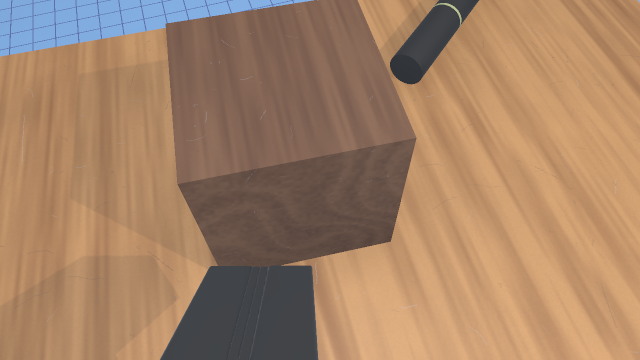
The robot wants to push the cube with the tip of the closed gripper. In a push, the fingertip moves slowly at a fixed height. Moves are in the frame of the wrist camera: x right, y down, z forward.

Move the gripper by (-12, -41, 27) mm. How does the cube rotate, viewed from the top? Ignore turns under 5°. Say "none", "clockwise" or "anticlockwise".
clockwise

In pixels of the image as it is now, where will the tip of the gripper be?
(232, 125)

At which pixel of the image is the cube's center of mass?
(286, 141)

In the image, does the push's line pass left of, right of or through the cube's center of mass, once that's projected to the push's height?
Left of it

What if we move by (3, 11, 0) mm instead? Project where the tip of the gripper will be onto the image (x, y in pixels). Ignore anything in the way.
(275, 344)
